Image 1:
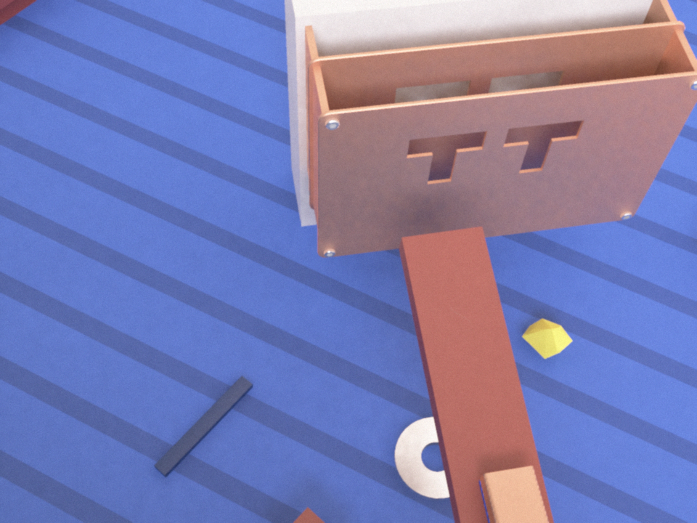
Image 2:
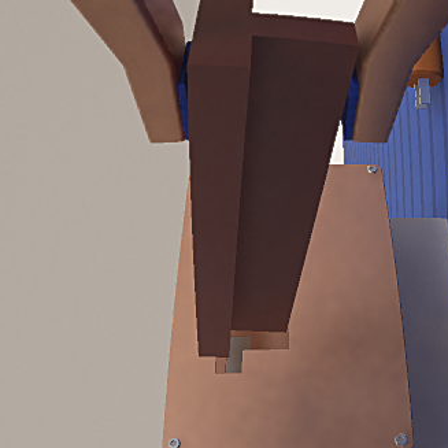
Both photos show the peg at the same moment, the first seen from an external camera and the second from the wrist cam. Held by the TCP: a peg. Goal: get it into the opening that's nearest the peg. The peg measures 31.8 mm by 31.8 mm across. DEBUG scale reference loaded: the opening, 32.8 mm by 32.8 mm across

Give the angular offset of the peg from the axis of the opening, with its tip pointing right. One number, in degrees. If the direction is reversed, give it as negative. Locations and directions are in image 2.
-9
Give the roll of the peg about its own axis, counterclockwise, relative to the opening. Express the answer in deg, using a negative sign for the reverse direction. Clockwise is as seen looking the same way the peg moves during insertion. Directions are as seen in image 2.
0
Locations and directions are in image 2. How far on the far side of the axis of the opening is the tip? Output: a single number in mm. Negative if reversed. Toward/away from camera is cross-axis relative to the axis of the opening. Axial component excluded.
-12.2
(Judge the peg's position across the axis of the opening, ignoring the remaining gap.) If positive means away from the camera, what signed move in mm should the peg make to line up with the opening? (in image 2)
+12.2 mm
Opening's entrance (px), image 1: (443, 160)
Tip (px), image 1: (436, 247)
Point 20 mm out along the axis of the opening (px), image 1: (454, 198)
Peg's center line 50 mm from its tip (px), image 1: (462, 367)
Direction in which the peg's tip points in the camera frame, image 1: [-0.17, -0.92, 0.35]
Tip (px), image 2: (243, 319)
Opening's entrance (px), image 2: (252, 339)
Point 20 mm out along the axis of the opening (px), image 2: (247, 318)
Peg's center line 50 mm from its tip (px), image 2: (252, 237)
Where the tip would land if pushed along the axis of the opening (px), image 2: (254, 364)
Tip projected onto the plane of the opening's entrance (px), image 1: (415, 165)
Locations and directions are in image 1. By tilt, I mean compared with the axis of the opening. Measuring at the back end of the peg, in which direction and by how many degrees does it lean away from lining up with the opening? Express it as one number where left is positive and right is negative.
+2°
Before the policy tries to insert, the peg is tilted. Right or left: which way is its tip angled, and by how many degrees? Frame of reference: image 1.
Right, 2 degrees
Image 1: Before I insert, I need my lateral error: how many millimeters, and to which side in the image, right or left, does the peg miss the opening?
12.2 mm, left
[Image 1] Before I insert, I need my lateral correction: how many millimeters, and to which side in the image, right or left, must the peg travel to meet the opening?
12.2 mm, right
